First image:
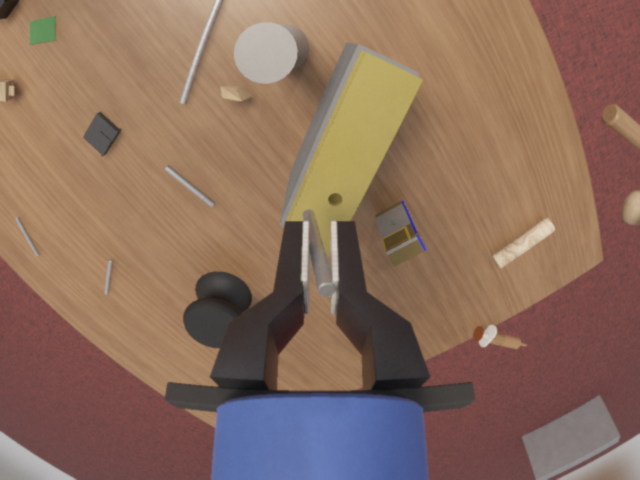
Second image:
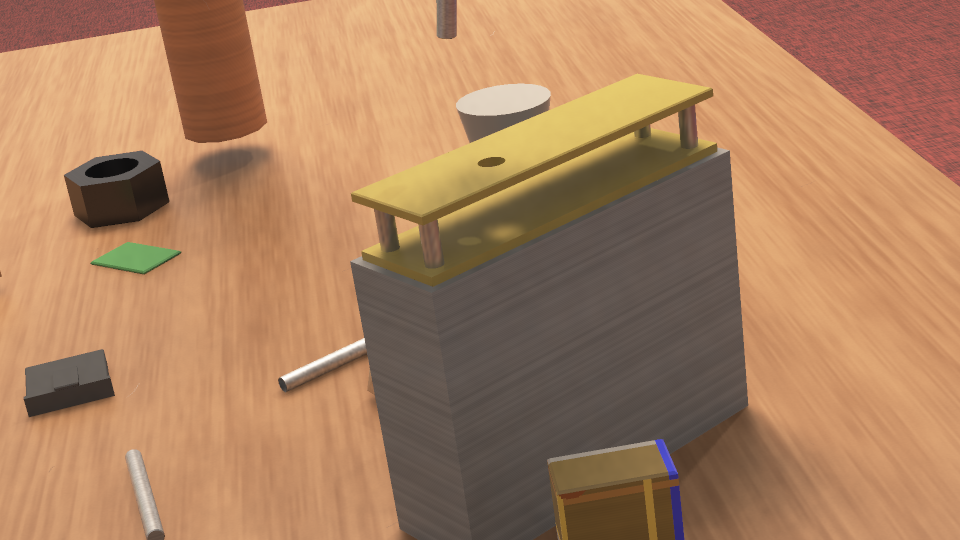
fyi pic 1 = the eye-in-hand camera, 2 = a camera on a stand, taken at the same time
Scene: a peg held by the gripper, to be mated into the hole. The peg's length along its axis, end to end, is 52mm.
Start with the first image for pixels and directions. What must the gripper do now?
Tilt the peg's tail end 7.6 deg left and 2.5 deg farther from the camera, pivoting on its leading end. Move the peg 12.4 mm right and 8.4 mm farther from the camera. Then guide it straight in.
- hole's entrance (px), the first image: [335, 199]
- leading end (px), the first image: [308, 214]
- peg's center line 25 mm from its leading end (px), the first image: [315, 244]
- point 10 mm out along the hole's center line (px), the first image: [336, 208]
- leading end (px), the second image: [446, 36]
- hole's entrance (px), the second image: [491, 161]
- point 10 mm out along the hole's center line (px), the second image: [486, 125]
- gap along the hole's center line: 31.2 mm
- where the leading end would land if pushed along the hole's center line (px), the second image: [463, 148]
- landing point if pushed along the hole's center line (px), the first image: [310, 184]
